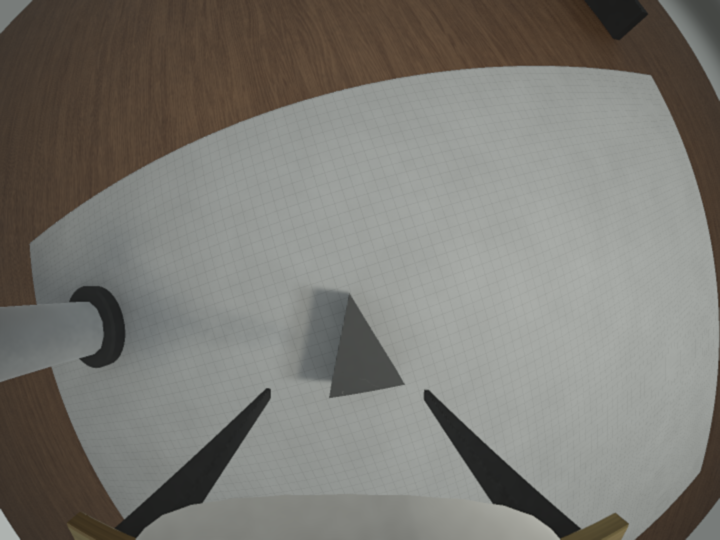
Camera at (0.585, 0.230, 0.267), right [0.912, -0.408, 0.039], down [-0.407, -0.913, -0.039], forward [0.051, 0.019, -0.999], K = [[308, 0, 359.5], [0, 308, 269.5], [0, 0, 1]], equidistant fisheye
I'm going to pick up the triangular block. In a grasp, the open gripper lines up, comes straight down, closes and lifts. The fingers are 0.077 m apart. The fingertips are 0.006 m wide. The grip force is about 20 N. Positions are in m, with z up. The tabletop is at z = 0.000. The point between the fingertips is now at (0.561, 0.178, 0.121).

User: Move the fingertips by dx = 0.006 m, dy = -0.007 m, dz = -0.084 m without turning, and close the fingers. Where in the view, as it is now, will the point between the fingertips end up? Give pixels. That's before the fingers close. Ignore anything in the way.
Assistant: (358, 361)

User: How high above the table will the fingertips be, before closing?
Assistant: 0.036 m

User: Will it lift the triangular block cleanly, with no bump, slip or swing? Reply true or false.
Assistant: true
